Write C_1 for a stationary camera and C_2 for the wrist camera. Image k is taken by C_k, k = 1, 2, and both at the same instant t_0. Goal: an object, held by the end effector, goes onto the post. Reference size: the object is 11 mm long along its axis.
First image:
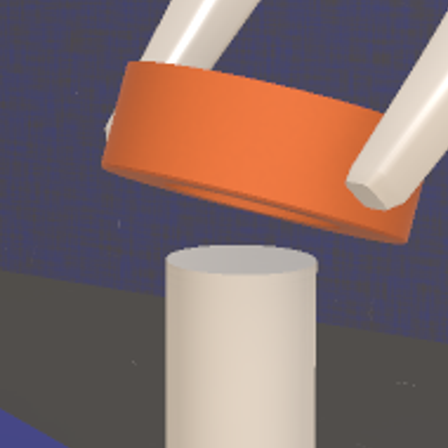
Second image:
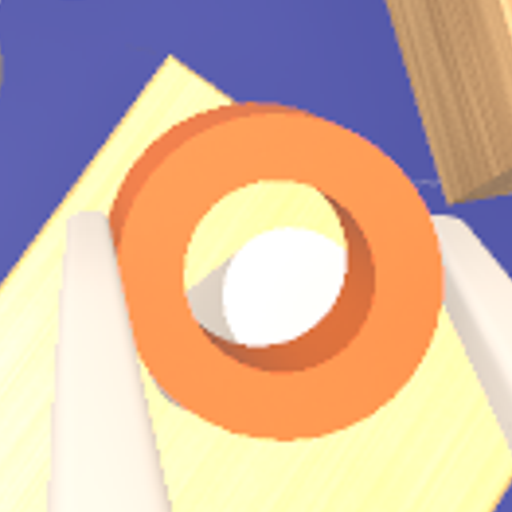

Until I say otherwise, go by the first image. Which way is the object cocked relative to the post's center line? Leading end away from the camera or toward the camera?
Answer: Toward
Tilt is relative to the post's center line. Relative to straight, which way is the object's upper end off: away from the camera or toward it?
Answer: Its upper end is off away from the camera.
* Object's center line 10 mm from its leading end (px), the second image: [277, 274]
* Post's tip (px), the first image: [240, 259]
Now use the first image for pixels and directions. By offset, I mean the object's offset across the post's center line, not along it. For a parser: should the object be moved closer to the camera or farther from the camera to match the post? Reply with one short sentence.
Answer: It should be moved farther from the camera.
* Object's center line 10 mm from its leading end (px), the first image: [275, 110]
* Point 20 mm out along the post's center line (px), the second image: [343, 275]
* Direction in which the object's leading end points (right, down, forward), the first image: [-0.25, 0.97, 0.00]
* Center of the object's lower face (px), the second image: [256, 255]
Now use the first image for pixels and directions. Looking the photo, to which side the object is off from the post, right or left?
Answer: Right
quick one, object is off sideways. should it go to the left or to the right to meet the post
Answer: to the left
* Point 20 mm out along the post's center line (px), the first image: [241, 70]
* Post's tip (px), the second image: [296, 301]
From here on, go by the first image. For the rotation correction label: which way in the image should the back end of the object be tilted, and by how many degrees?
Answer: Left, 14°
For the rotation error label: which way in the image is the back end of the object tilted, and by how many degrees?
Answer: Right, 14°
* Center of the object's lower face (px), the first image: [250, 205]
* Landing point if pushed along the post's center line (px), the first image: [250, 272]
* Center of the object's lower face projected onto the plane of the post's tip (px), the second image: [243, 264]
